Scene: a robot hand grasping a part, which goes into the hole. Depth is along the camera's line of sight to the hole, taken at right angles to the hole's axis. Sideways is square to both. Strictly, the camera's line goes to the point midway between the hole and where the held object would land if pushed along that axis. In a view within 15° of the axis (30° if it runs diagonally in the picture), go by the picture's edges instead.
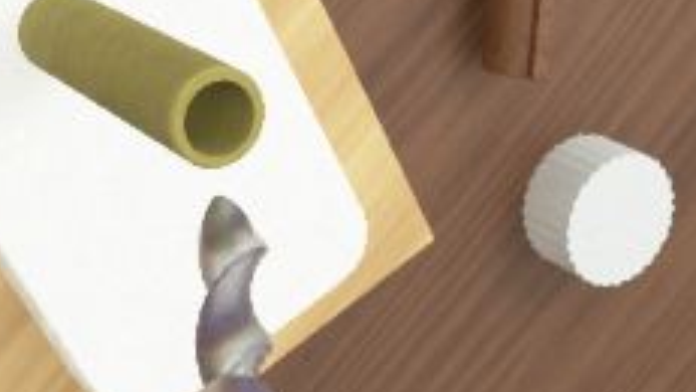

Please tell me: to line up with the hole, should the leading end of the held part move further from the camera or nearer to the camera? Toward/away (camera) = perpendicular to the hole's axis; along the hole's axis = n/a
Nearer

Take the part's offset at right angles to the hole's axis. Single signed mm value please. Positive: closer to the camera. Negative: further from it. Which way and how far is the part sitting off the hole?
-8.2

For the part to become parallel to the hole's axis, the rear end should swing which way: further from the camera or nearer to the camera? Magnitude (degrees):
Further, 18°

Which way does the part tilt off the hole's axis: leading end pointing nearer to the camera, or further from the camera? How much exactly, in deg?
Further, 18°

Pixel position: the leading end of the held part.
[233, 222]

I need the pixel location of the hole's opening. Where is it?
[219, 119]

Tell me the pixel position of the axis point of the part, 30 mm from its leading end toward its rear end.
[235, 357]

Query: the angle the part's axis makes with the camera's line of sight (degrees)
27°

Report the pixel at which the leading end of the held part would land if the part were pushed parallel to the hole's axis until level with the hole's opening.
[228, 219]

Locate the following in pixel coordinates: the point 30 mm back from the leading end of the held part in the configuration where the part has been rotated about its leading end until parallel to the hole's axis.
[367, 312]
